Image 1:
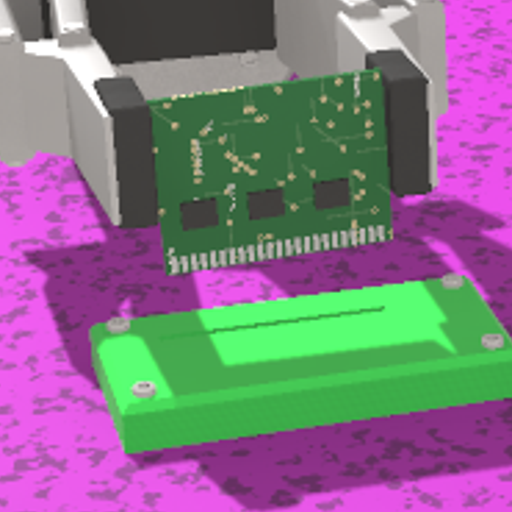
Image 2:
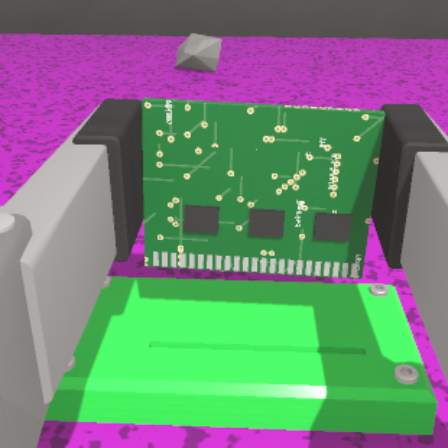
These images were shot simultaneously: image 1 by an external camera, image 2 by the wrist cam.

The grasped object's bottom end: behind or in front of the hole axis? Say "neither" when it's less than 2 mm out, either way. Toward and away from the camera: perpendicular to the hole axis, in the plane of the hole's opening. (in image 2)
Behind
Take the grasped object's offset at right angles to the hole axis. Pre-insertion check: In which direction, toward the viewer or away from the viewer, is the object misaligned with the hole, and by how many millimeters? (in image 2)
Away from the viewer, 4.6 mm
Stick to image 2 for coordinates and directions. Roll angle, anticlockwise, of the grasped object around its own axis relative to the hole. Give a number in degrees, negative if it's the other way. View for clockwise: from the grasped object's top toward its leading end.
0
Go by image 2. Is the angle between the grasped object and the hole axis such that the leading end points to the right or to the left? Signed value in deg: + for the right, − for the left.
-2
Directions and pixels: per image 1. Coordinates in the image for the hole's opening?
x=274, y=323
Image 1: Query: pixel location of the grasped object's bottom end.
x=280, y=256
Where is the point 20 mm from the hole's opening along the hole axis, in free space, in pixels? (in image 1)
x=269, y=237
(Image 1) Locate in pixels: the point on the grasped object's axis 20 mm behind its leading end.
x=272, y=168
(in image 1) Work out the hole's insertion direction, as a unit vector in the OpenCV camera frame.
[-0.02, 0.91, 0.41]
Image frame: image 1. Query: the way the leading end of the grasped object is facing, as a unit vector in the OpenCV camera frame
[0.02, 0.91, 0.42]
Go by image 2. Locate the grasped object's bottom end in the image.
x=252, y=271
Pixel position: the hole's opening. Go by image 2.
x=256, y=347
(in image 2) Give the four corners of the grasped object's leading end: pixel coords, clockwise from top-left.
x=148, y=263, x=358, y=275, x=359, y=279, x=146, y=266
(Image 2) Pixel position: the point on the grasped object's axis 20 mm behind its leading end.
x=257, y=189
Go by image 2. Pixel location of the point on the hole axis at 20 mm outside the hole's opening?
x=258, y=271
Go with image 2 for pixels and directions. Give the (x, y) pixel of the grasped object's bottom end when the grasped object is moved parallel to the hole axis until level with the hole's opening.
x=251, y=335
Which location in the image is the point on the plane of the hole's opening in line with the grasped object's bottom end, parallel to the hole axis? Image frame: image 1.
x=284, y=331
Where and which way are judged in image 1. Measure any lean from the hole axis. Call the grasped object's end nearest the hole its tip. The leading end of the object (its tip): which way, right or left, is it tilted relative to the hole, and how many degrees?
Right, 2°
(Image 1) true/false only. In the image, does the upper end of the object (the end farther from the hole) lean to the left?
true
